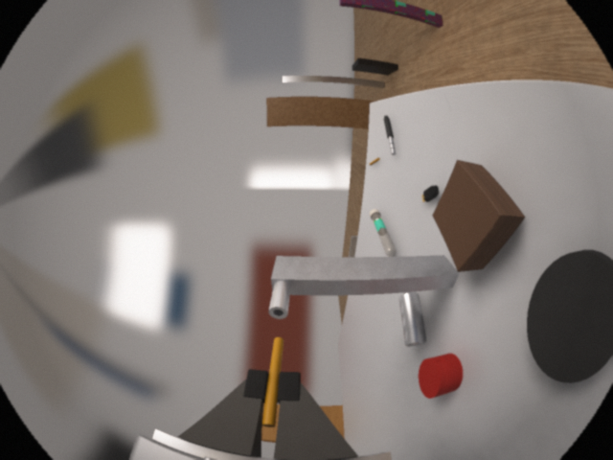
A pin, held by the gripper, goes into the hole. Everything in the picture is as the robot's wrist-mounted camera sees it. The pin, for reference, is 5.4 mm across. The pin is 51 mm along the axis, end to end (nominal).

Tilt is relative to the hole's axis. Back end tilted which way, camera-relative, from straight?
Toward the camera.
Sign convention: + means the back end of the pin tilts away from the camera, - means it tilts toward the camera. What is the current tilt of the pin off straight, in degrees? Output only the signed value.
-7
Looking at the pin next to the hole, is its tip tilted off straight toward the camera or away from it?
Its tip is tilted off away from the camera.
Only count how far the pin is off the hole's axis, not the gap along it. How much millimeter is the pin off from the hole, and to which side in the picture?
3 mm to the right
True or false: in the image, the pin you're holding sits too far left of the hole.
False
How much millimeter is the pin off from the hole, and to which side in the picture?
3 mm to the right
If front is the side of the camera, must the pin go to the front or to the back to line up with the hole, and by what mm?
To the front, 5 mm.
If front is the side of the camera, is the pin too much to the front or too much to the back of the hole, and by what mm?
Too much to the back, 5 mm.
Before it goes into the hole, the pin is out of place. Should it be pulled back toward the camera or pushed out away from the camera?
Pulled back
